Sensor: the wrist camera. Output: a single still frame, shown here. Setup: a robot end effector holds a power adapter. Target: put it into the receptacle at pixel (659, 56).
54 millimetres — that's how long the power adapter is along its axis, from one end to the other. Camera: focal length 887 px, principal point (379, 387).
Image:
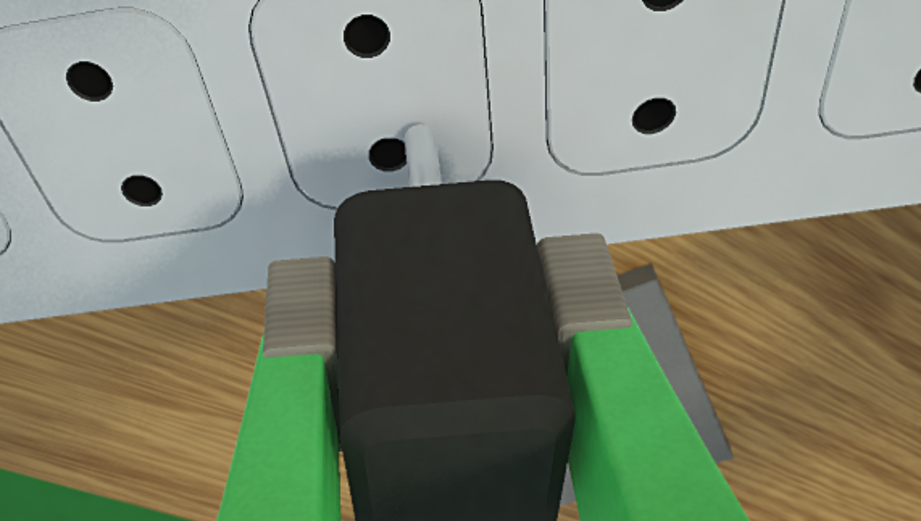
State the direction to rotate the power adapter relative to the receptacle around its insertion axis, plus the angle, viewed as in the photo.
counterclockwise, 5°
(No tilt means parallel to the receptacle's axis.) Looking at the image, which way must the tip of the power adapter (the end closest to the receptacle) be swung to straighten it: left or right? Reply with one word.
right
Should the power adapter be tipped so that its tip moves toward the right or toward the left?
Its tip should move toward the right.
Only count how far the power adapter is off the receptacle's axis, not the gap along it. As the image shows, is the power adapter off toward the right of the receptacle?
No
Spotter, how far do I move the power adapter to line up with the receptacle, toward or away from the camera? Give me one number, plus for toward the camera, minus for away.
+10.5 mm
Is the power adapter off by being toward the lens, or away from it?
Away from the lens, 10.5 mm.
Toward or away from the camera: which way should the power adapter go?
Toward the camera
